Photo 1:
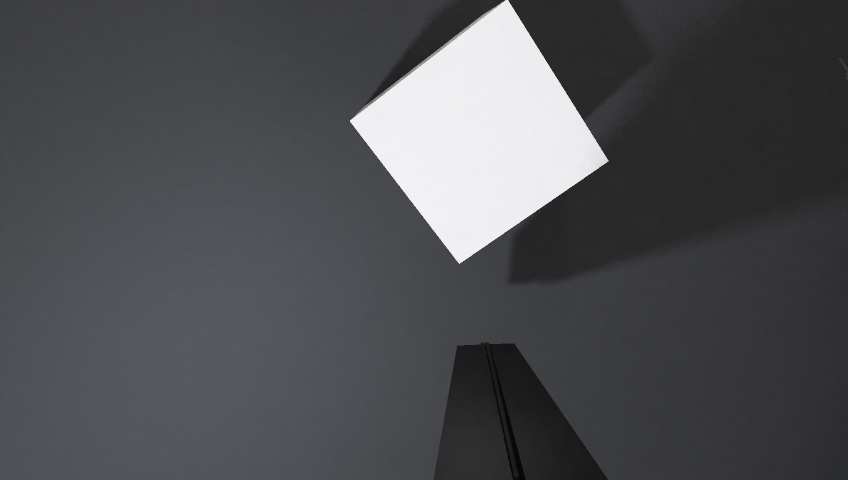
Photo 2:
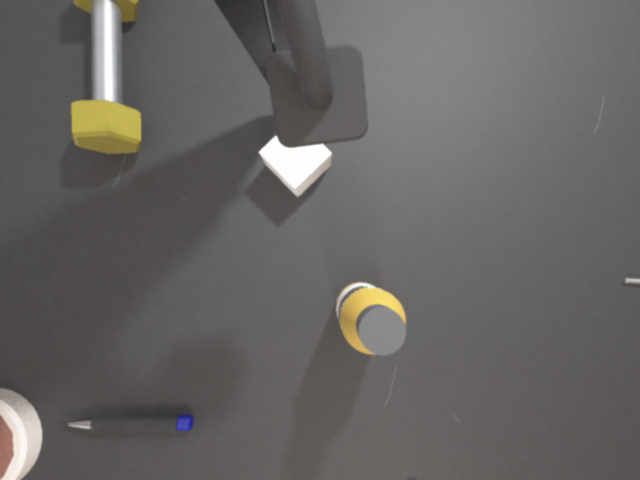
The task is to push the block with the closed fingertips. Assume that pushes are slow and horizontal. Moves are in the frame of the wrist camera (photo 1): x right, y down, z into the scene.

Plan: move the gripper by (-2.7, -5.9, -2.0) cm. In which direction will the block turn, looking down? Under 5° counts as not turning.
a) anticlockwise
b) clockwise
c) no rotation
b
